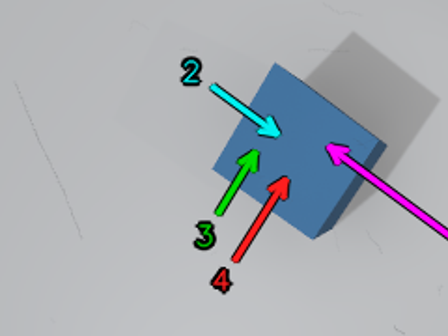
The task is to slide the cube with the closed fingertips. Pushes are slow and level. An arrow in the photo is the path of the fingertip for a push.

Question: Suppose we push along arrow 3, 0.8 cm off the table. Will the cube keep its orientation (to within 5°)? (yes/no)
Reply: no
